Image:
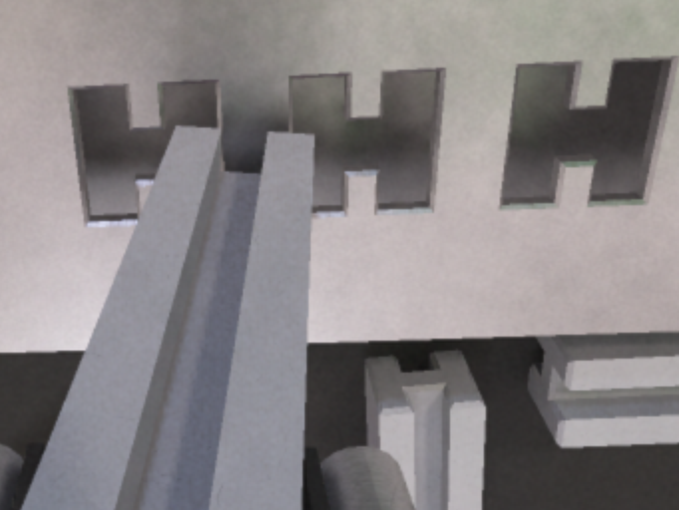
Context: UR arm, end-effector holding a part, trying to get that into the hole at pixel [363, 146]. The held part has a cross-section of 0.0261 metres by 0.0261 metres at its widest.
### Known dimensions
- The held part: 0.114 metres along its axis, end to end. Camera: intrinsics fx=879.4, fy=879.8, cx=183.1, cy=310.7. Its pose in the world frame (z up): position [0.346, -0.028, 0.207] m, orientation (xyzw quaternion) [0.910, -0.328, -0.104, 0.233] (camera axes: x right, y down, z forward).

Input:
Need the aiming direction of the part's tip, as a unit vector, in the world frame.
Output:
[0.11, -0.02, -0.99]

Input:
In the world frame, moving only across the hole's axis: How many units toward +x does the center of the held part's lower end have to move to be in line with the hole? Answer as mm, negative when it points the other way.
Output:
23.2

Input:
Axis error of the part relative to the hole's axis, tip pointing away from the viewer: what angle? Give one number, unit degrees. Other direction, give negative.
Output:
-1

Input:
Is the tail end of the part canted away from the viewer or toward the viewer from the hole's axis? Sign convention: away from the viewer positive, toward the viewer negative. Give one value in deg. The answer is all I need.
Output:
1

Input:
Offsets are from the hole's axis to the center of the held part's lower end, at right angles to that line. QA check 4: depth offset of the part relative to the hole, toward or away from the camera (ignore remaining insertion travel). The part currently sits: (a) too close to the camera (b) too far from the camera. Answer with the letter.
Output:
b

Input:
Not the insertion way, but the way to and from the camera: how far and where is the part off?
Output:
0.9 mm too far from the camera

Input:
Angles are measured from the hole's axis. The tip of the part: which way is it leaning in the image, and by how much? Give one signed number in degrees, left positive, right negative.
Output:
-6°

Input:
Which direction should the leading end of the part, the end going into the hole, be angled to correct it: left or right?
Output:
left

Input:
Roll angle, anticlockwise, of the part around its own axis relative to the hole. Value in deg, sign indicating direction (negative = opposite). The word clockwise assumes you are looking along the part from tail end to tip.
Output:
-5

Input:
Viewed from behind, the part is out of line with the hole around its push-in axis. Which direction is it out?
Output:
Clockwise

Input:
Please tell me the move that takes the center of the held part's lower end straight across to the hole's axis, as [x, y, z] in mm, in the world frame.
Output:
[23.2, -9.5, 0.0]

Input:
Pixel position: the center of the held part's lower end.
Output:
(241,190)

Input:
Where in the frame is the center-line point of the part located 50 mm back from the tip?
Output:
(214,330)

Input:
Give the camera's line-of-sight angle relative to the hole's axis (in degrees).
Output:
21 degrees

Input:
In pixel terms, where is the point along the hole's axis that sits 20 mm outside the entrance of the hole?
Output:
(379,184)

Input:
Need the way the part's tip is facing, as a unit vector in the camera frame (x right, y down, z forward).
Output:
[0.14, -0.53, 0.83]

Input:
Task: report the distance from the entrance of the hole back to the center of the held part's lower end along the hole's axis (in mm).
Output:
4.7 mm

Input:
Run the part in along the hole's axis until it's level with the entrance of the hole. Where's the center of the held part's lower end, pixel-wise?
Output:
(241,182)

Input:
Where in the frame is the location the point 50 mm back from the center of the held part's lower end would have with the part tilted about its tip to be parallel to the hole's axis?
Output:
(248,317)

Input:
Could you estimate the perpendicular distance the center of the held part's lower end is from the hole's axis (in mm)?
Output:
25.0 mm
